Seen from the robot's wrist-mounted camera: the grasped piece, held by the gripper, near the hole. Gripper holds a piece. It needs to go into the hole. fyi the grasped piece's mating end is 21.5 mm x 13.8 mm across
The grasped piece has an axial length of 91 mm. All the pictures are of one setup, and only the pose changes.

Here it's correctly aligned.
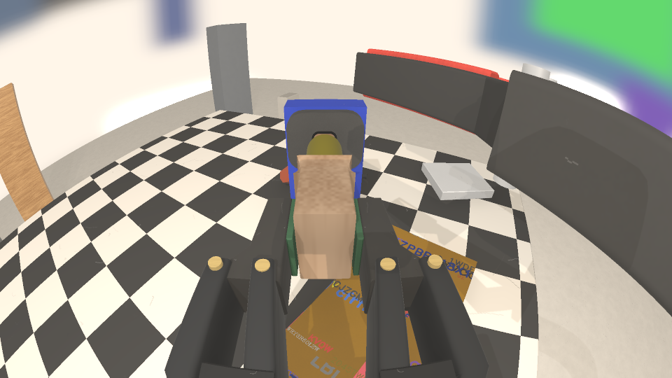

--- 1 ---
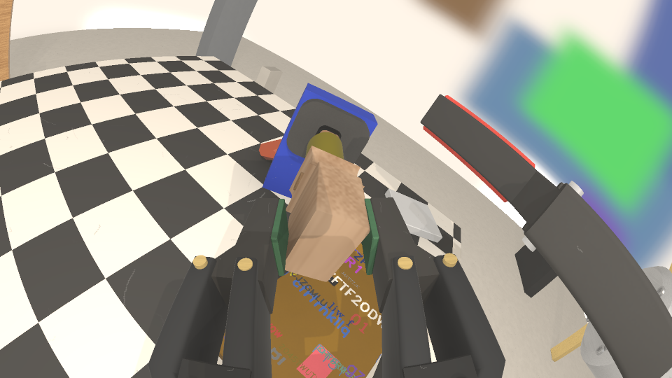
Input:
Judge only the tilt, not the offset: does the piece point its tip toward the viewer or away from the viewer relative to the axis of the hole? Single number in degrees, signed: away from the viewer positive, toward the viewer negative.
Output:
0
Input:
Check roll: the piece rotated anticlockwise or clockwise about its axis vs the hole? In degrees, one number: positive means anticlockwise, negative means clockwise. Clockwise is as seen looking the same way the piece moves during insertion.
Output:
0
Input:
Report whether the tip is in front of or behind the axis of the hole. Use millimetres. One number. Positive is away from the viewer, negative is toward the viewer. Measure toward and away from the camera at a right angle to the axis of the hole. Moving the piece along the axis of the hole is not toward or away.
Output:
-0.3
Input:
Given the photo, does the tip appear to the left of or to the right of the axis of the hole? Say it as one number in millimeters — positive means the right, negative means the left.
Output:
0.0
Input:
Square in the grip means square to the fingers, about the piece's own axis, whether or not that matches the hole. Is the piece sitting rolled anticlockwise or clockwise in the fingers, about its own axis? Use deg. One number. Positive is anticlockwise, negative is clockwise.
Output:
-26
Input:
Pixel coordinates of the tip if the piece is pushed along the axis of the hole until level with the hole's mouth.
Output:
[324, 142]

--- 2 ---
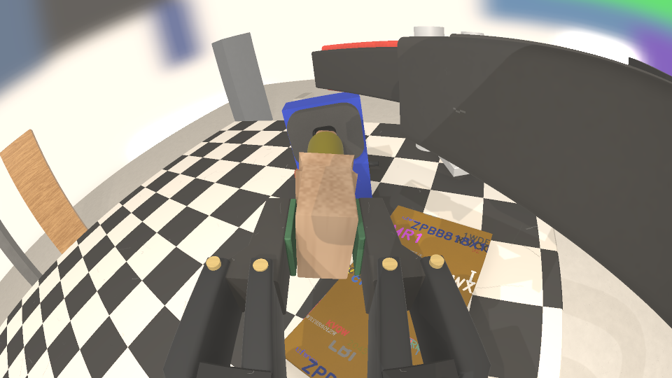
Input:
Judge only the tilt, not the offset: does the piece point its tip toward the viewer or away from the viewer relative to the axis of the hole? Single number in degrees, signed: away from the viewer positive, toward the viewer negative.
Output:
-1
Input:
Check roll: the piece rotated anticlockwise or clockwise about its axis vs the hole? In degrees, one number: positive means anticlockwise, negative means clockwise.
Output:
-14
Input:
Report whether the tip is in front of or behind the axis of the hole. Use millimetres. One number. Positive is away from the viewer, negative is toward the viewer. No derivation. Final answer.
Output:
-2.2
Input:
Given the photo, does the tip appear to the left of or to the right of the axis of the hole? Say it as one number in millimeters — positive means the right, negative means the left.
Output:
-0.3
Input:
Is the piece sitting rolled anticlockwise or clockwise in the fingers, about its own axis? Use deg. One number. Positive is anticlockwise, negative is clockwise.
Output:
-3
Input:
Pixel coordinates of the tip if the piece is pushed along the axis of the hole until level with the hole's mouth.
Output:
[325, 139]

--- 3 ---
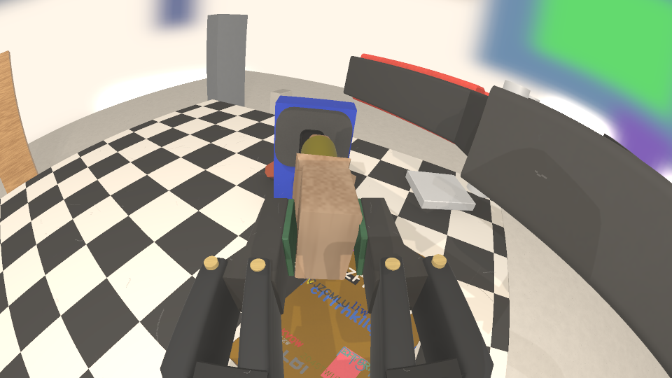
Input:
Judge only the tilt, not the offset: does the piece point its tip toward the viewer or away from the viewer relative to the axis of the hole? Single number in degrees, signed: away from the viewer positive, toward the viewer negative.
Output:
1
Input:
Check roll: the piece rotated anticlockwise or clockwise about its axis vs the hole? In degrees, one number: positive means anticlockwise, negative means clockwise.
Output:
-2
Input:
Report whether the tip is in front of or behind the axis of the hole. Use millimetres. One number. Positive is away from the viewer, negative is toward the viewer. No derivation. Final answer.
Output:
0.4
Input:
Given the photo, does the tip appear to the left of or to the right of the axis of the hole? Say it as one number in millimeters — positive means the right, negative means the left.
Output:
4.8
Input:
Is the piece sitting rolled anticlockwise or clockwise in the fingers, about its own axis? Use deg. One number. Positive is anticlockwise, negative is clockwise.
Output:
-8
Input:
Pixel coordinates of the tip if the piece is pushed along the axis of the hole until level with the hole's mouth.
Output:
[318, 147]

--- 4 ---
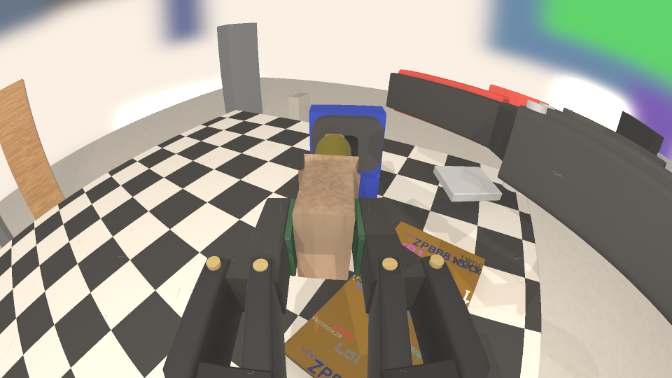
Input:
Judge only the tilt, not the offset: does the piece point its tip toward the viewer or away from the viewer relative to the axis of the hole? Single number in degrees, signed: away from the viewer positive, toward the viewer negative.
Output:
0
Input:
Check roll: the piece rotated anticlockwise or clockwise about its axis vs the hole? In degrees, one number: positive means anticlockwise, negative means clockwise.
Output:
-1
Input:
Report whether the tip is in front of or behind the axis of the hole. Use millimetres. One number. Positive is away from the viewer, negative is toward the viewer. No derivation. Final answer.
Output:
-7.7
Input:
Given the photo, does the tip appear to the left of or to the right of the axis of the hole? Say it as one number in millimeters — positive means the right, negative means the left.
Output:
-8.4
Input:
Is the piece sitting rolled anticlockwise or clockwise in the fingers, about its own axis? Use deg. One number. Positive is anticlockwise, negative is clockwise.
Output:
-1
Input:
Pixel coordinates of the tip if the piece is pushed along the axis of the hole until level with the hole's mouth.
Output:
[334, 141]

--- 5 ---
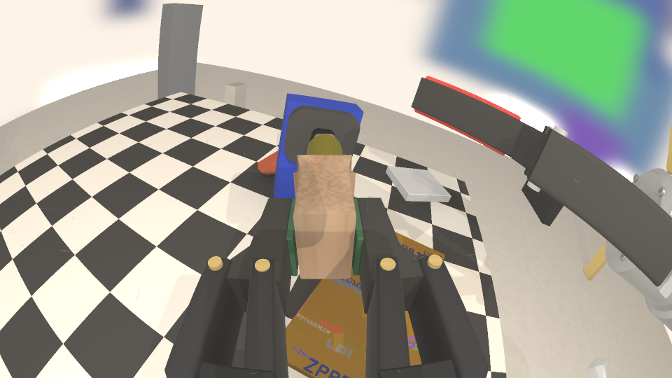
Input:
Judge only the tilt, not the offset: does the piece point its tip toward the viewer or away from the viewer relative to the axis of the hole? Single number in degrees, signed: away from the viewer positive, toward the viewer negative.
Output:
5
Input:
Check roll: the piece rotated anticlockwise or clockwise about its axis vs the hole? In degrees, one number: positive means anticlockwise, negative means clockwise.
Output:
12
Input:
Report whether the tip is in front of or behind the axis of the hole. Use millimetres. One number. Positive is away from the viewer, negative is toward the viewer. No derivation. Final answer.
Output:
-2.2
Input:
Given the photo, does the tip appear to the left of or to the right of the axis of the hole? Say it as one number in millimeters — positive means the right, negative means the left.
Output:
1.4
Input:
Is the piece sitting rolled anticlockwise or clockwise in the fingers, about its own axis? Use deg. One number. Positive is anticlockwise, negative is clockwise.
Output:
0
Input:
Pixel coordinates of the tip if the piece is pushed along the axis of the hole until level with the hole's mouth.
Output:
[321, 140]

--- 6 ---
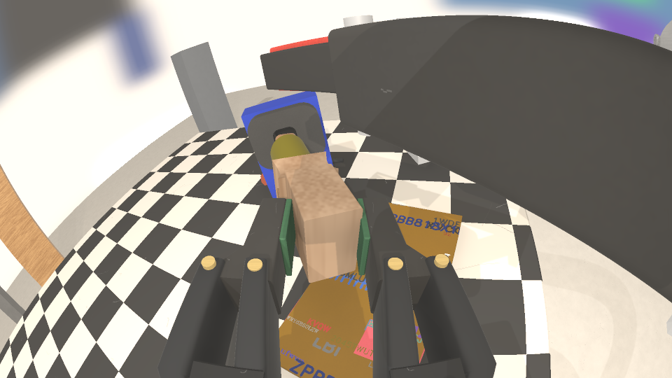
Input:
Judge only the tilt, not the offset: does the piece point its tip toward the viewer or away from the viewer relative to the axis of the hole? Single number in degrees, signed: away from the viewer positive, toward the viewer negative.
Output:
0
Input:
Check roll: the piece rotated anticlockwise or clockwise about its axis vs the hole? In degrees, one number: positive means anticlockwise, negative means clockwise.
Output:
-12
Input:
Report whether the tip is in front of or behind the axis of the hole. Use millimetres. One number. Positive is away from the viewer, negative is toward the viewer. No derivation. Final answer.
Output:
-2.4
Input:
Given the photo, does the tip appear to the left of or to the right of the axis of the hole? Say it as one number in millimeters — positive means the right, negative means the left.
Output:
-0.8
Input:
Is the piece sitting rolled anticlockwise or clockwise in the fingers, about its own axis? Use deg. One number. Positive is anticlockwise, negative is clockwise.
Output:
0
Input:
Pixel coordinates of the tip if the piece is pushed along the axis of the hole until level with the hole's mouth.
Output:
[286, 140]

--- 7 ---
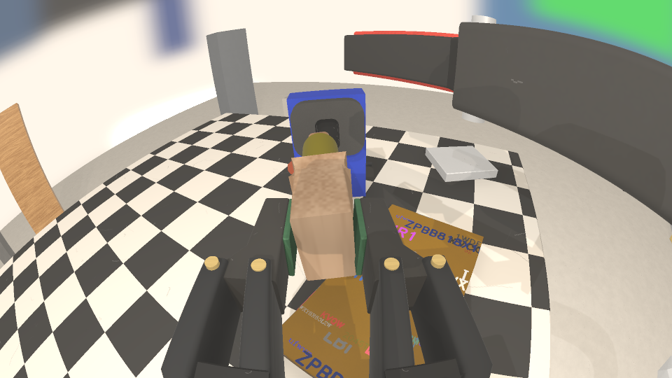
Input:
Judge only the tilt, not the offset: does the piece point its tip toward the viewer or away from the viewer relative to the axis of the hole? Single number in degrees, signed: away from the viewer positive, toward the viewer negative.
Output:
-1
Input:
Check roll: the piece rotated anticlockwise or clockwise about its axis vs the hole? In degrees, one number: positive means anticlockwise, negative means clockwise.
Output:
2
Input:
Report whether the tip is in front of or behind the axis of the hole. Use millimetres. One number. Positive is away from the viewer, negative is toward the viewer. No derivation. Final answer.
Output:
3.2
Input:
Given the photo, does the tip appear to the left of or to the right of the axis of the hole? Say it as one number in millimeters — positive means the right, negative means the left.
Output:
-5.1
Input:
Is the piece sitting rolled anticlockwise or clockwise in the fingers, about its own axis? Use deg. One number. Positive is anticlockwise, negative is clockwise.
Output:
6
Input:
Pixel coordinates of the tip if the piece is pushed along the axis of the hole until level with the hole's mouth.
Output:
[320, 139]
